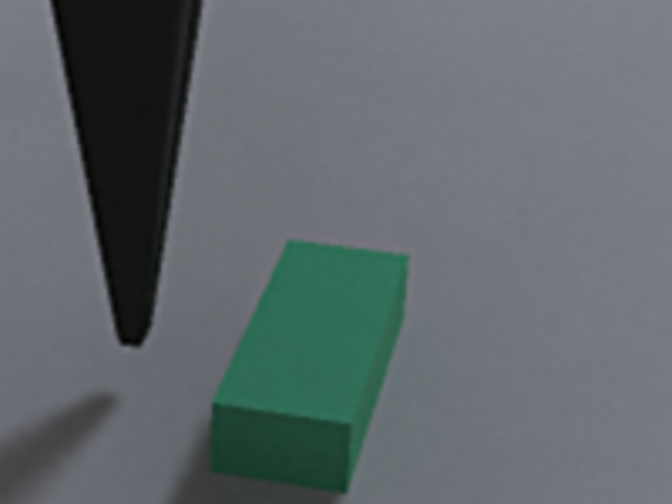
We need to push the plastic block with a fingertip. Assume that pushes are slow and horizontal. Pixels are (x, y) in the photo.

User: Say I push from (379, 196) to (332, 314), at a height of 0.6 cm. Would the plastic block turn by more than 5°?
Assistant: No

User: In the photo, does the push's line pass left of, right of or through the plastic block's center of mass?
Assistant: Through it

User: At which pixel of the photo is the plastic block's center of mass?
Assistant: (315, 357)

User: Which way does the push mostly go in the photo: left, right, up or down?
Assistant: down
